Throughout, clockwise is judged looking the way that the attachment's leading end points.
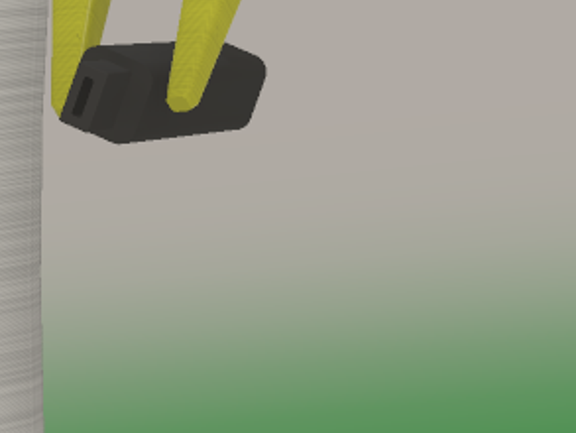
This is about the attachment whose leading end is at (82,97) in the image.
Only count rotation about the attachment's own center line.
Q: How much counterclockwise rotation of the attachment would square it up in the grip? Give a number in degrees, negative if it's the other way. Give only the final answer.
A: -27
